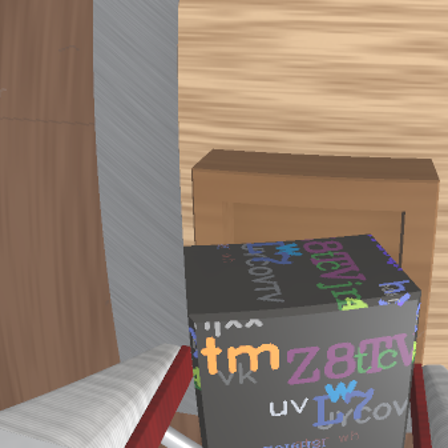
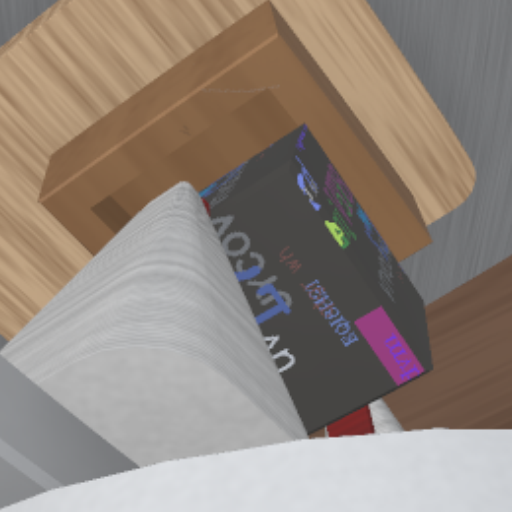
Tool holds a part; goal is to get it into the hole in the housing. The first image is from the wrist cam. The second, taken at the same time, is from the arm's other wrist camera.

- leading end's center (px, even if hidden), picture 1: [279, 319]
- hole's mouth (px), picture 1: [311, 288]
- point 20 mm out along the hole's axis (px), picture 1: [297, 351]
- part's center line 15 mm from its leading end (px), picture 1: [298, 370]
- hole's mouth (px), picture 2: [241, 224]
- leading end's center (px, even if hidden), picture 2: [276, 267]
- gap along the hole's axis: 8 mm
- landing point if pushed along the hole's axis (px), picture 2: [271, 236]
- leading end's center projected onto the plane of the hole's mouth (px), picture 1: [286, 297]
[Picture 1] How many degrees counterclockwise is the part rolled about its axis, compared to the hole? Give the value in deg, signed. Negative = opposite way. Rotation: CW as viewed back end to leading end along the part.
0.0
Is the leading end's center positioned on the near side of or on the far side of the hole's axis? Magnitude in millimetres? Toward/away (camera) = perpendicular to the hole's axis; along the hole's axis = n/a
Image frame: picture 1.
far side, 3 mm
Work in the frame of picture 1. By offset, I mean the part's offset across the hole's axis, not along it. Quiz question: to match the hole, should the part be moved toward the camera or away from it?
Toward it
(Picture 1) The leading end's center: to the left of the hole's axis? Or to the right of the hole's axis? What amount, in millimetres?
left, 4 mm
